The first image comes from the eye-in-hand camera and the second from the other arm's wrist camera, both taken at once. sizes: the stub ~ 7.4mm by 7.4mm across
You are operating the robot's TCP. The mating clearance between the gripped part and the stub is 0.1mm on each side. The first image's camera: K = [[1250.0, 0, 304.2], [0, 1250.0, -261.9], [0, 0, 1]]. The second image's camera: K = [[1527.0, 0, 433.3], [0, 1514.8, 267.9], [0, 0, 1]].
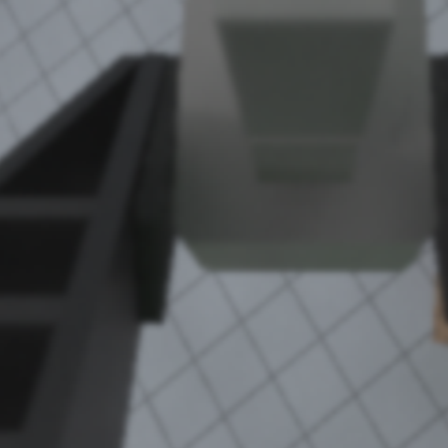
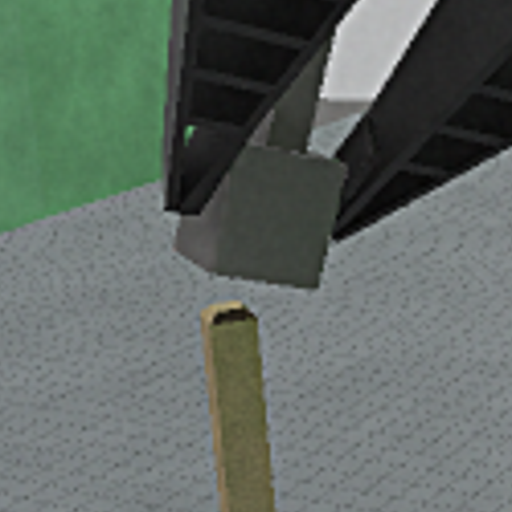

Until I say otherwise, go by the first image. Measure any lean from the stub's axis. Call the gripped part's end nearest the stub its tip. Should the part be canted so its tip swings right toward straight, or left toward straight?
Right
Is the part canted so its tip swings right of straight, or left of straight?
Left
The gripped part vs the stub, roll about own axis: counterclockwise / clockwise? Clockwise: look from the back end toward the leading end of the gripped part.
counterclockwise
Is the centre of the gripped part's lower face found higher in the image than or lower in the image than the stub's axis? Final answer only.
lower
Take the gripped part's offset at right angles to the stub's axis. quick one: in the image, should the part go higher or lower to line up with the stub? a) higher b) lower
a
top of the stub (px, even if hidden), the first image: (326, 79)
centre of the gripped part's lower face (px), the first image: (304, 157)
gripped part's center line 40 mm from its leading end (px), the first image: (304, 21)
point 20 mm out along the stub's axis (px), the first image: (245, 20)
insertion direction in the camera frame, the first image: [0.33, 0.45, 0.83]
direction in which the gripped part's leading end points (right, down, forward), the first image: [0.00, 0.48, 0.88]
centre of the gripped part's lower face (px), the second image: (244, 270)
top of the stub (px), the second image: (227, 305)
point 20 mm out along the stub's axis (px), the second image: (214, 178)
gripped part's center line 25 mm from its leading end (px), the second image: (282, 104)
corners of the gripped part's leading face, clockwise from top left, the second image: (169, 248), (276, 266), (321, 292), (207, 274)
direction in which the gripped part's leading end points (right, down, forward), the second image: [-0.24, 0.96, 0.12]
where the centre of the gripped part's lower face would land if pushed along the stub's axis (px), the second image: (248, 318)
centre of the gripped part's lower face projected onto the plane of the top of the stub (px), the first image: (332, 172)
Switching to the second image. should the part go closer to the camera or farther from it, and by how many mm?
farther from the camera, 7.5 mm
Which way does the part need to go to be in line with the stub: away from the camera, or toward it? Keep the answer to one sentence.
It needs to go away from the camera.
